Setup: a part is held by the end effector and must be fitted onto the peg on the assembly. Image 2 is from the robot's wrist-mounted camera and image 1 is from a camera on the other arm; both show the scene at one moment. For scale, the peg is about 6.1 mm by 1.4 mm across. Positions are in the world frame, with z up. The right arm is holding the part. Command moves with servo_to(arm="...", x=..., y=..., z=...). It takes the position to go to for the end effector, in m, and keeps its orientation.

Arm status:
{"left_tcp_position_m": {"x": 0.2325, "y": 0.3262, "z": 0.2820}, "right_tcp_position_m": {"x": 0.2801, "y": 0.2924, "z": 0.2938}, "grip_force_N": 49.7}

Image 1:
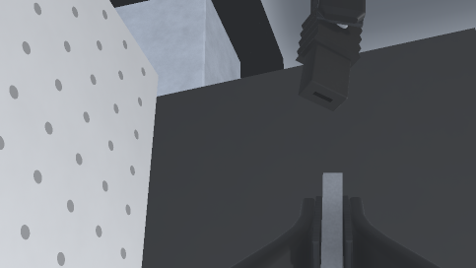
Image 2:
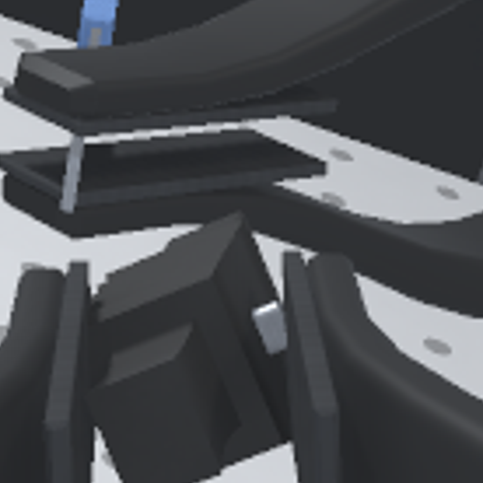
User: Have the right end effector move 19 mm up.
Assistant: servo_to(arm="right", x=0.2801, y=0.2924, z=0.3128)
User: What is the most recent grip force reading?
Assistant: 49.7 N
